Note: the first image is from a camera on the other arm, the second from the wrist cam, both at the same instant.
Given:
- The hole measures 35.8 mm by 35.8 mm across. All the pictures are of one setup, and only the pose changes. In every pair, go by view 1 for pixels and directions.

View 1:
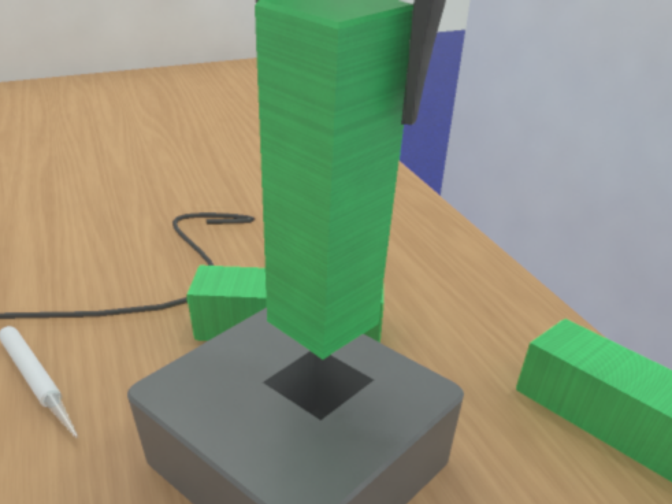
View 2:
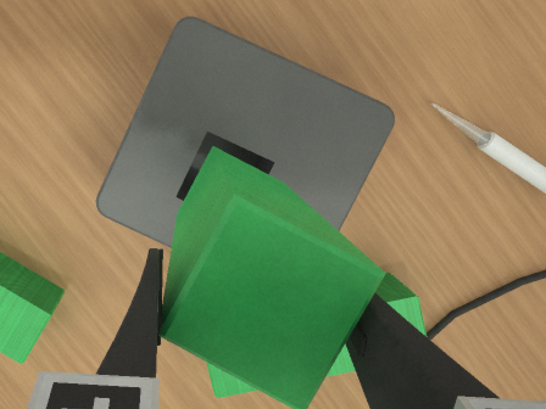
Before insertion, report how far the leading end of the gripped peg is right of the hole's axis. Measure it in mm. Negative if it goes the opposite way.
1.6
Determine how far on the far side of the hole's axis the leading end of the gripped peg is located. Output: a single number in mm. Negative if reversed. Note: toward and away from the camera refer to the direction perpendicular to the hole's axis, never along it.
1.7
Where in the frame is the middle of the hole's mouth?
[318, 381]
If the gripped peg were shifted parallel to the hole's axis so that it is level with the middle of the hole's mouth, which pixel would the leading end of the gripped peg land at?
[322, 378]

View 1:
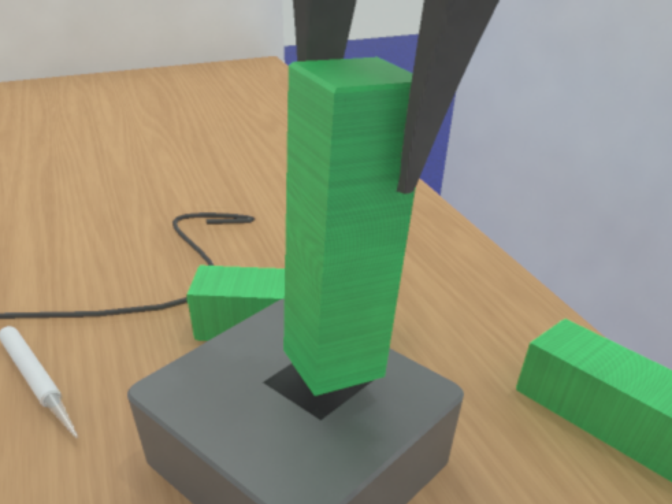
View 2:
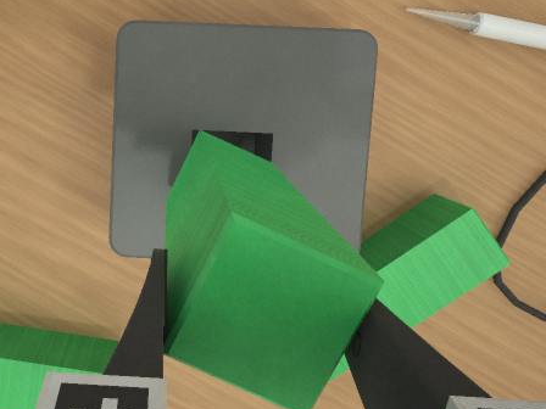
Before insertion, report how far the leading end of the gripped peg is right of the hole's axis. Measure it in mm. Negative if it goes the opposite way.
6.2
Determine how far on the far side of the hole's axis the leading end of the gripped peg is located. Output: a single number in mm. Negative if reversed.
-2.9
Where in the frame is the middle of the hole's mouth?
[318, 381]
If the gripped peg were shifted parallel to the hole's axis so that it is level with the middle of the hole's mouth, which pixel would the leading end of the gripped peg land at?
[332, 385]

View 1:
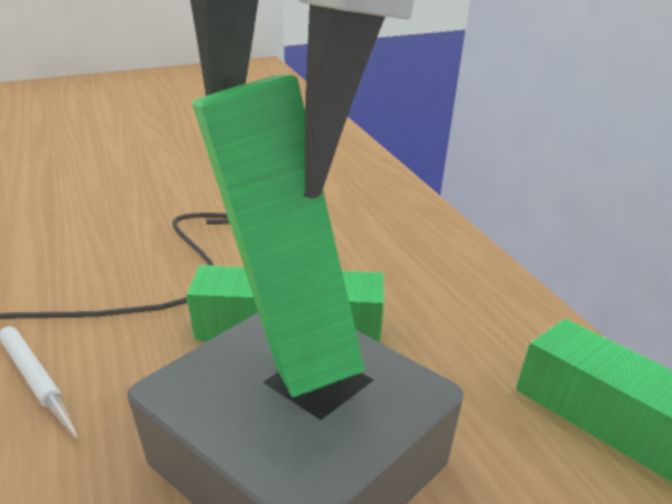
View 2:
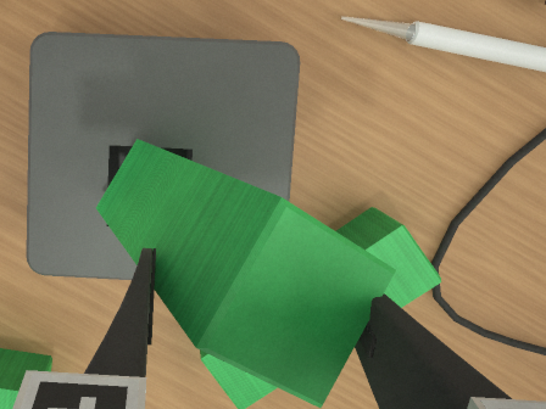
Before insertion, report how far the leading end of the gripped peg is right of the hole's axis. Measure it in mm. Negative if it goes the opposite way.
0.0
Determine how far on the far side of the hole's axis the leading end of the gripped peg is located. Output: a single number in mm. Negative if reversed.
0.0
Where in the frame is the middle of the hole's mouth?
[318, 381]
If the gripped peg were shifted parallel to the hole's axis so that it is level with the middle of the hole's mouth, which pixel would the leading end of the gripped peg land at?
[318, 381]

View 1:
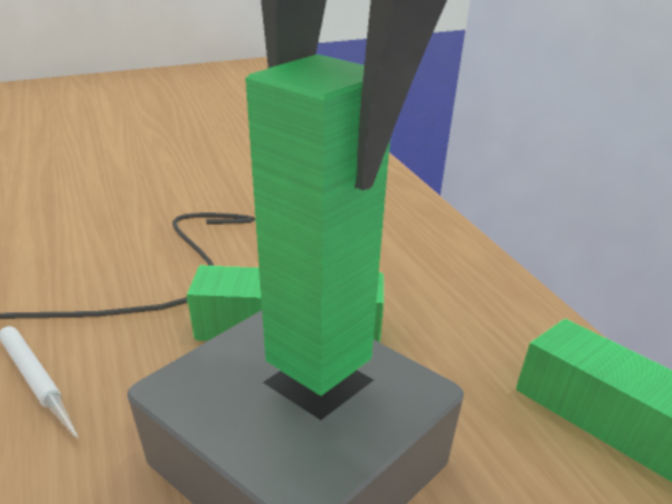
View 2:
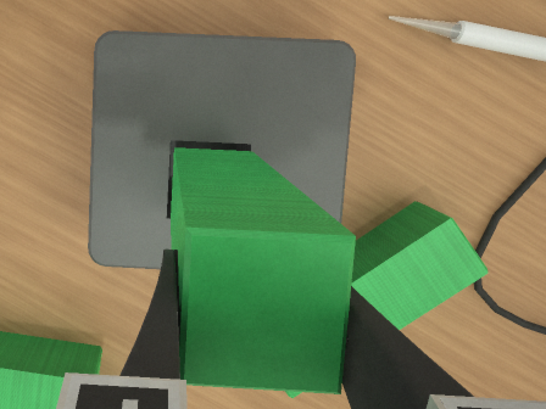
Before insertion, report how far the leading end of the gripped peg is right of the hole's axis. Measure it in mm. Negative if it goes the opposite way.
0.0
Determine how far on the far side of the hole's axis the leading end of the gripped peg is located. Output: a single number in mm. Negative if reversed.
0.0
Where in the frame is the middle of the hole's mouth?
[318, 381]
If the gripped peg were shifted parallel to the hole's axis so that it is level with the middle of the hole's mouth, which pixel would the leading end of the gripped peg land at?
[318, 381]

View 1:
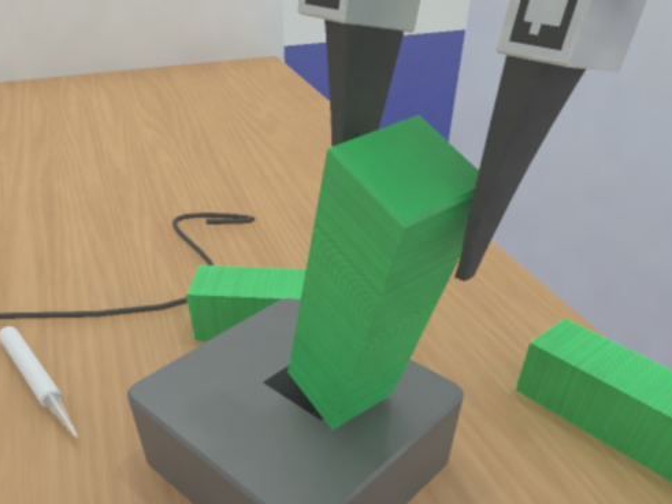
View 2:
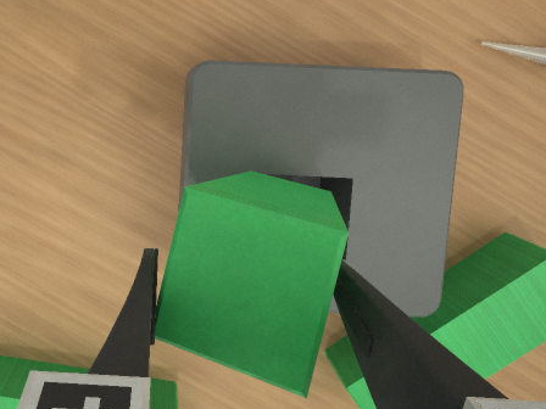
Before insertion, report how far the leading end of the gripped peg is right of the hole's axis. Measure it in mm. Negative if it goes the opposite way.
9.4
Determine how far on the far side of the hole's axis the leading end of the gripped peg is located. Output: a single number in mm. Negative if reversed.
-8.7
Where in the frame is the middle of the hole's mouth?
[318, 381]
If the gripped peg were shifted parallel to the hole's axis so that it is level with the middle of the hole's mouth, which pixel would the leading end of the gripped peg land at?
[339, 394]
